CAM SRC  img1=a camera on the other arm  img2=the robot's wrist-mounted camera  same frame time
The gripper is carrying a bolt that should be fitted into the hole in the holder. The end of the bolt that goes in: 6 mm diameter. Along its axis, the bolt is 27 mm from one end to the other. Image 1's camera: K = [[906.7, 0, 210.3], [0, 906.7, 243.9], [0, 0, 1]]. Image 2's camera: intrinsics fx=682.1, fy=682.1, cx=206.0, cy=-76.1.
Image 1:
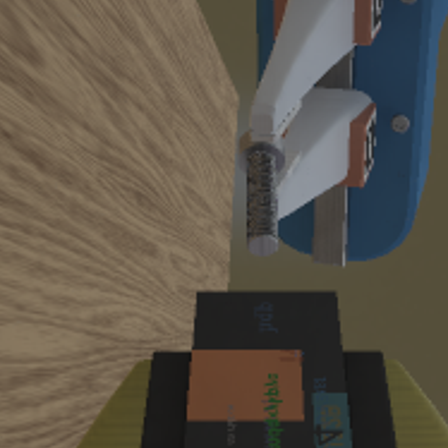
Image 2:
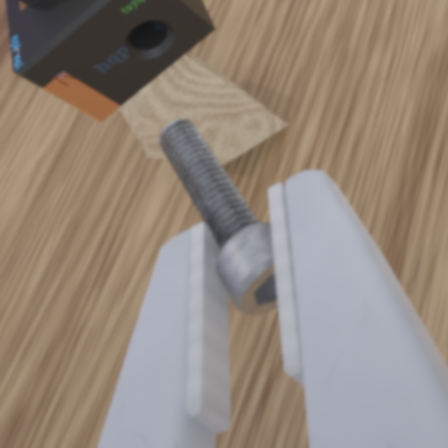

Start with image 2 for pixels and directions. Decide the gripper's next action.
Swing the bolt's back end 10° left and 5° to the far side, pivoting on its tip. Move the bolt 0.8 mm right and 1.1 mm to the far side. Then slide it straight in.
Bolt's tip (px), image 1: [262, 246]
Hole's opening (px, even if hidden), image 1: [254, 327]
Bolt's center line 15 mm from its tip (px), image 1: [261, 187]
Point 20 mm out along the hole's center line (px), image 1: [254, 250]
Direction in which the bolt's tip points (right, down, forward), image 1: [-0.03, 0.76, -0.65]
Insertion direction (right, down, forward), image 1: [-0.04, 0.62, -0.78]
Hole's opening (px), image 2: [149, 39]
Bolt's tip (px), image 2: [176, 133]
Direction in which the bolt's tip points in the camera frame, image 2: [-0.44, -0.40, 0.80]
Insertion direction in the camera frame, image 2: [-0.30, -0.53, 0.79]
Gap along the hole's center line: 21.3 mm
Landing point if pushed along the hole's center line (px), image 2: [143, 37]
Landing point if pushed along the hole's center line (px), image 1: [263, 328]
